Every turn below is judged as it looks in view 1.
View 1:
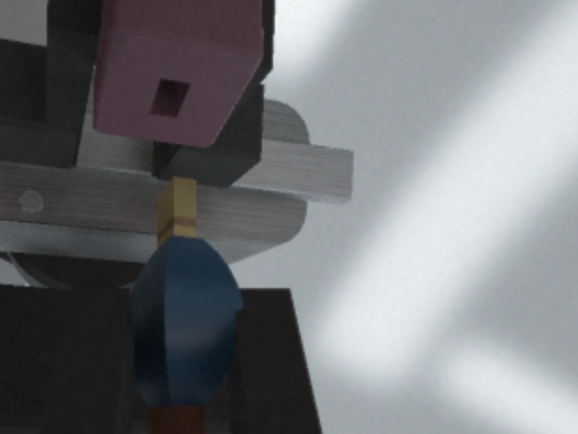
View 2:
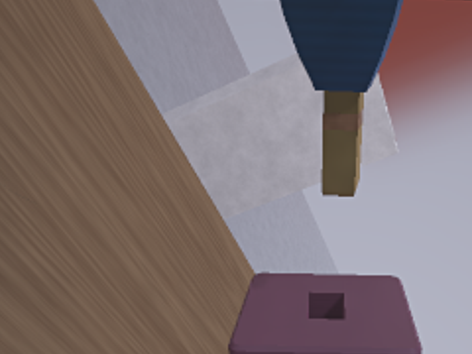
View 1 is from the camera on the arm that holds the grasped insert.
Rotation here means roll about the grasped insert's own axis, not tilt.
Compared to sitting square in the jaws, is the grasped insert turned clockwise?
yes
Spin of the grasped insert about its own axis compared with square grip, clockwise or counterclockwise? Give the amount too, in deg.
clockwise, 20 degrees
